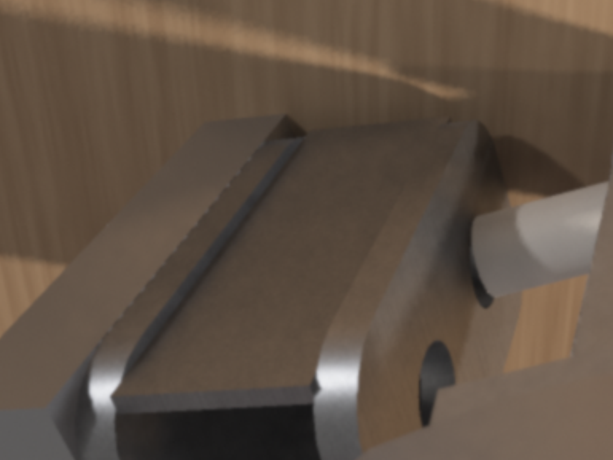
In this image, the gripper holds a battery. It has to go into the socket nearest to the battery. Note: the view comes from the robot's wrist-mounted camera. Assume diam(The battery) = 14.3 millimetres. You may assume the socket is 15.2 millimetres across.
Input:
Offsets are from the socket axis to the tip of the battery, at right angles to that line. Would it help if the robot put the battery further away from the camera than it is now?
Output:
Yes

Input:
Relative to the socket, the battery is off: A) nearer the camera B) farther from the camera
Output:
A

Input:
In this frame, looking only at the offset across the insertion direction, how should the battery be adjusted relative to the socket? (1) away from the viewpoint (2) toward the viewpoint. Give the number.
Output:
1

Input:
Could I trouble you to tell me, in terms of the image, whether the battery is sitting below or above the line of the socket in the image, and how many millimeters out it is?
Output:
Above, 1.3 mm

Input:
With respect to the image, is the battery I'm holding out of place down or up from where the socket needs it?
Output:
up

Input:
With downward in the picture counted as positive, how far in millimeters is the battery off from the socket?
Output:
-1.3 mm

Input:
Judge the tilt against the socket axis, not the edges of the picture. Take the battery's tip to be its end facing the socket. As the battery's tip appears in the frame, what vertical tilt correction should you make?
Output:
Tip tilted up
